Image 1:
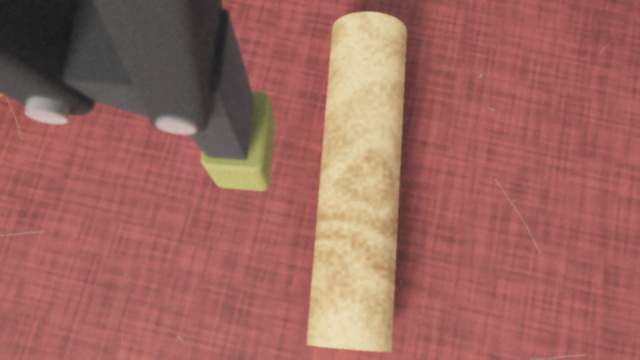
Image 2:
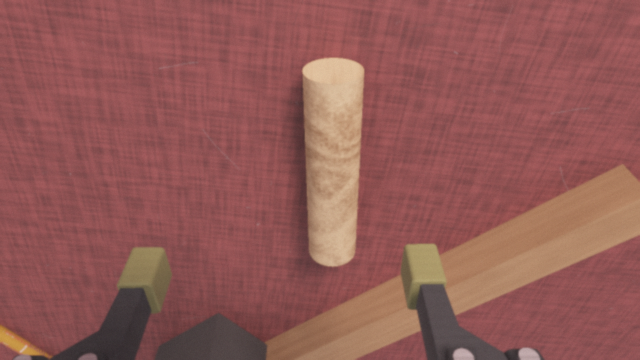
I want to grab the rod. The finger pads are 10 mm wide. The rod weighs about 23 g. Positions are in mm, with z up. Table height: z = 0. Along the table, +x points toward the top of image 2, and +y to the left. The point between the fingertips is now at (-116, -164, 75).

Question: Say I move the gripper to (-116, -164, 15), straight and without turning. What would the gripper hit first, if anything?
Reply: Nothing

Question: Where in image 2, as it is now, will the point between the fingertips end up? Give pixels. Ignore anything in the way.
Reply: (292, 151)

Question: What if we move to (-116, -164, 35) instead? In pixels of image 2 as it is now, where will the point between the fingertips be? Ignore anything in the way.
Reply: (290, 181)

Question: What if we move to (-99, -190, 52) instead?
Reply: (368, 171)
